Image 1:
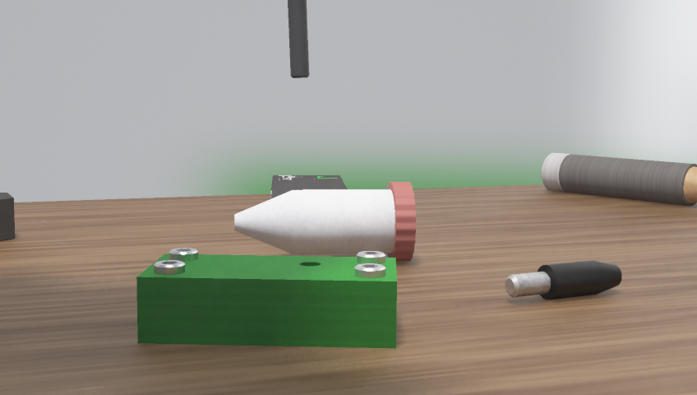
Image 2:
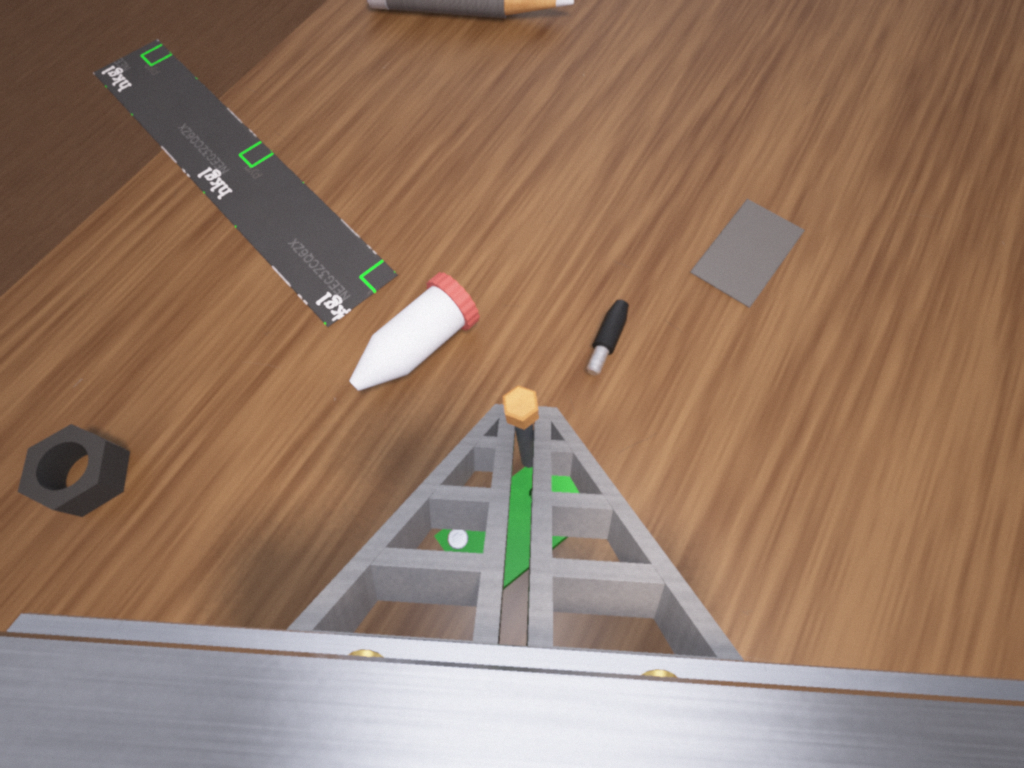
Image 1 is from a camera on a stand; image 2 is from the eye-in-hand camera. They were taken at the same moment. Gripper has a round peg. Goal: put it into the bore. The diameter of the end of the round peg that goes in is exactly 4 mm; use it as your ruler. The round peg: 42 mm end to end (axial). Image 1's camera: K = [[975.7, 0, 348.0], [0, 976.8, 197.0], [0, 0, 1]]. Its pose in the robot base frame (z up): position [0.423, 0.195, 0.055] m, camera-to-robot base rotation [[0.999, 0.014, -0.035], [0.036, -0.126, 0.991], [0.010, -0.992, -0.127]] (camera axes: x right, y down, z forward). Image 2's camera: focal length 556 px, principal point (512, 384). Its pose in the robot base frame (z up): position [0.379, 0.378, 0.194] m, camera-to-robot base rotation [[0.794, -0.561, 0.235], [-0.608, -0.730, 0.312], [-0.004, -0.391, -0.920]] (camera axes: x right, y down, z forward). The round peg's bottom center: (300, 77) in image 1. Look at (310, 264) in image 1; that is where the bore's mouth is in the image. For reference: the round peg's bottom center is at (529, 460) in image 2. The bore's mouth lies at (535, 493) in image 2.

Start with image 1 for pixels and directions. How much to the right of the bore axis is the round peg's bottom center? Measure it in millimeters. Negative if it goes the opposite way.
-2.3
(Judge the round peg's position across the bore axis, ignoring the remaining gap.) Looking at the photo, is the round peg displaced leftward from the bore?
Yes
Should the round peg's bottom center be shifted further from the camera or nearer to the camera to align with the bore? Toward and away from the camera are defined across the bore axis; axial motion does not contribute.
nearer
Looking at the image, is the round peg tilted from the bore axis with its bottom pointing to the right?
yes
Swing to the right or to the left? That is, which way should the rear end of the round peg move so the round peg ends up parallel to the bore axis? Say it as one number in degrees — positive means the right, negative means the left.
3
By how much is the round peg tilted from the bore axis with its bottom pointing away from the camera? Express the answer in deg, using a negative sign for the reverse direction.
-3
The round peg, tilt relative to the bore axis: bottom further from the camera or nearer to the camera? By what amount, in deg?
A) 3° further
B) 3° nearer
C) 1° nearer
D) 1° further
B
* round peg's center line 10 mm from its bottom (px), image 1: (298, 30)
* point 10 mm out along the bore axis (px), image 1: (310, 218)
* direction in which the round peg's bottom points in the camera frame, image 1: [0.04, 1.00, 0.08]
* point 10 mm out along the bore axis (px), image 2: (537, 486)
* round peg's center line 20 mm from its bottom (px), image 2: (525, 436)
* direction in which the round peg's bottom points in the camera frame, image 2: [0.07, 0.40, 0.92]
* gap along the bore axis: 40.1 mm
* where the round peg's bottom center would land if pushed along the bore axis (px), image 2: (526, 493)
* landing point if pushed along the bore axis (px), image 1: (299, 262)
